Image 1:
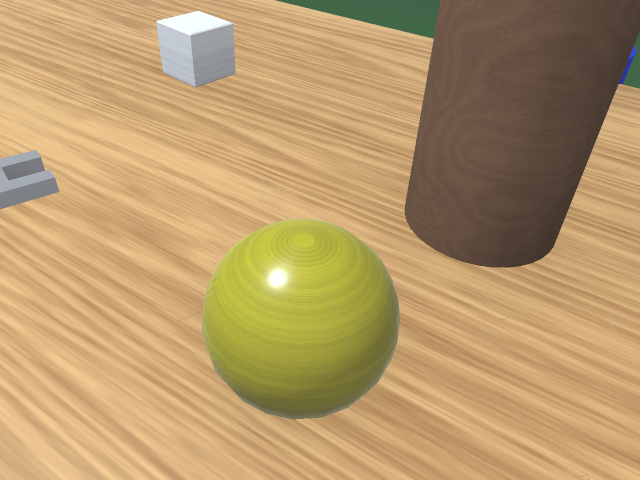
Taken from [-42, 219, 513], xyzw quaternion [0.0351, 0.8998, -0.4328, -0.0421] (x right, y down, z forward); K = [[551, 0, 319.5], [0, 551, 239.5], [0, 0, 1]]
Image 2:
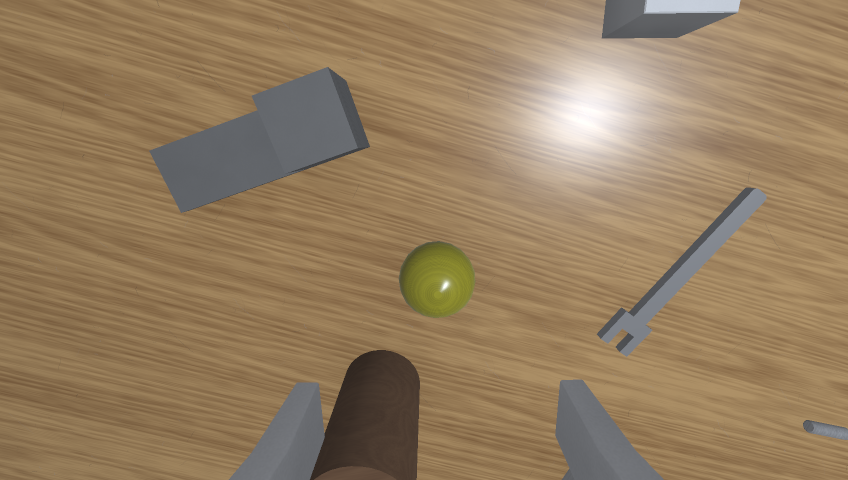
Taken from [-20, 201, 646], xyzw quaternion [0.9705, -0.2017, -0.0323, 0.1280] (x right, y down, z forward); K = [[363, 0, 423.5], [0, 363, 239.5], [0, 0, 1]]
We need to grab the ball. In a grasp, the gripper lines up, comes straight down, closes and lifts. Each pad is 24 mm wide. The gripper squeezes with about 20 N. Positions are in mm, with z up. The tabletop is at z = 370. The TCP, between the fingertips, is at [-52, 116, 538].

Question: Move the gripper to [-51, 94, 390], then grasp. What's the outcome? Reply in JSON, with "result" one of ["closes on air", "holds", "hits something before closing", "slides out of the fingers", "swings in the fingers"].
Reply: {"result": "holds"}
